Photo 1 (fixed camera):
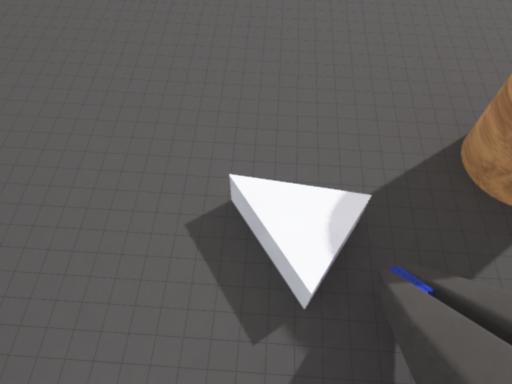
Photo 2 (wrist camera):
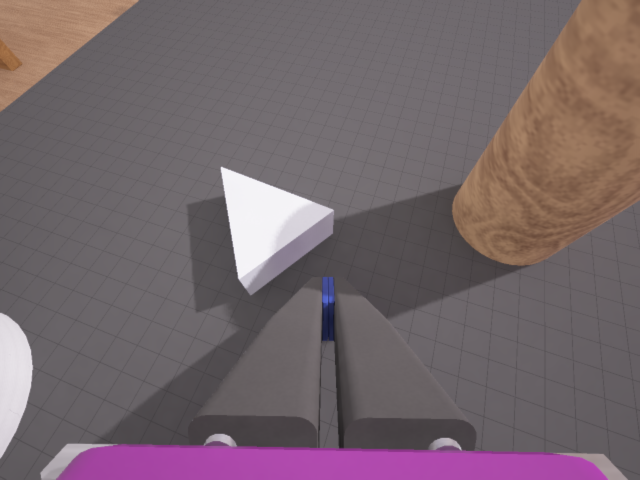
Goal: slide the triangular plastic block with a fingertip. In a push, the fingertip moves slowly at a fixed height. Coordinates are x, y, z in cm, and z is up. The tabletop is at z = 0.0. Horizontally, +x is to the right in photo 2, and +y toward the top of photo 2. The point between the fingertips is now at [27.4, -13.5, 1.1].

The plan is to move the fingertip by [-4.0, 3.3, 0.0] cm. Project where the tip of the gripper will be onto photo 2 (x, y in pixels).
[244, 229]

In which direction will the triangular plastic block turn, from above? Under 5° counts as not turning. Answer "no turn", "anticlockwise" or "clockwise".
clockwise
